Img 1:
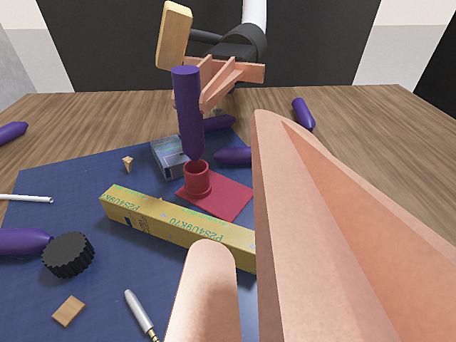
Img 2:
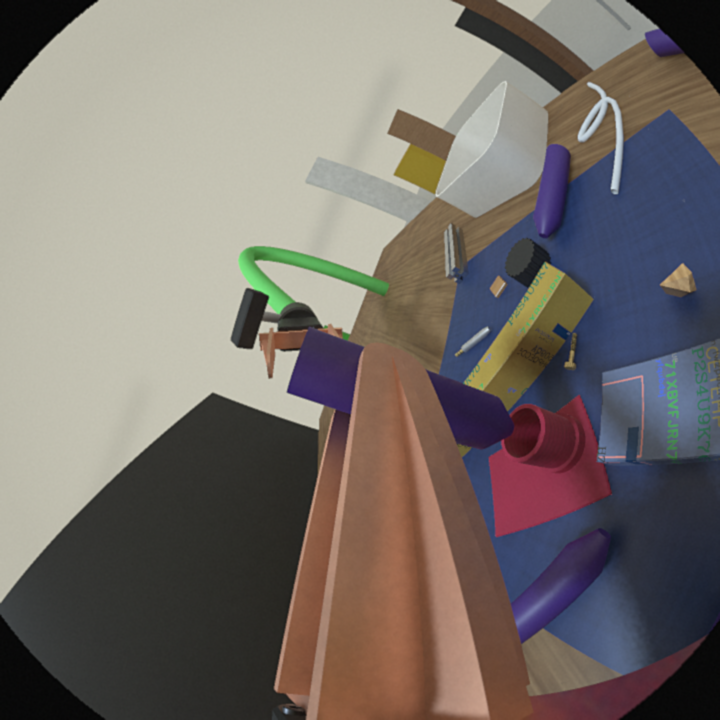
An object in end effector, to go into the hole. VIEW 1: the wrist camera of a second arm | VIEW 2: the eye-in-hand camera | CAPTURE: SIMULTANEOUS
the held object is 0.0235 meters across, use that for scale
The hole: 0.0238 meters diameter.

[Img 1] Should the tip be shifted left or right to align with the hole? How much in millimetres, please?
0.0 mm
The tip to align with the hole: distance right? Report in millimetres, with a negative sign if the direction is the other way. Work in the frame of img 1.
0.0
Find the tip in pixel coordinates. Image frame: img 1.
(195, 159)
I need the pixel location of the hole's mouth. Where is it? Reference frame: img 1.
(195, 166)
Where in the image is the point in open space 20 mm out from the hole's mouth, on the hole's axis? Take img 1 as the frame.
(194, 151)
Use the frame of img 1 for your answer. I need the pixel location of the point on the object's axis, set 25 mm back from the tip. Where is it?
(192, 139)
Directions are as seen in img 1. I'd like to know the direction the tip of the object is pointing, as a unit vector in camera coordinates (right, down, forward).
[0.00, 0.76, 0.65]
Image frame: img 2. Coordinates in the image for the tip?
(508, 428)
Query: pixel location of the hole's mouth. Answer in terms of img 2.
(521, 432)
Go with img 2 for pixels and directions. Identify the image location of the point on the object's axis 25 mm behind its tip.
(466, 415)
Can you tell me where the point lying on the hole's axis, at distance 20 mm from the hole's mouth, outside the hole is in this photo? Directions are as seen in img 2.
(492, 423)
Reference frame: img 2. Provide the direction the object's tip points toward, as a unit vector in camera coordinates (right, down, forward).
[0.93, 0.33, 0.18]
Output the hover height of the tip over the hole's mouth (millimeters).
9.7
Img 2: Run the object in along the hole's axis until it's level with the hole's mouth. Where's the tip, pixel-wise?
(521, 432)
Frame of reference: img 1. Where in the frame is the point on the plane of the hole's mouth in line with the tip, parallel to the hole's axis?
(195, 166)
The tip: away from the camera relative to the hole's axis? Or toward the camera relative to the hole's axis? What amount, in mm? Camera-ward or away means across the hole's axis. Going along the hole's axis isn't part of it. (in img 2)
0.0 mm
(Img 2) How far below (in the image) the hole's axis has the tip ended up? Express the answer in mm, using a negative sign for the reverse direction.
0.0
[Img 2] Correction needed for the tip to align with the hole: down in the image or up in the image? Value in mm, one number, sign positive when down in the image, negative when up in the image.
0.0
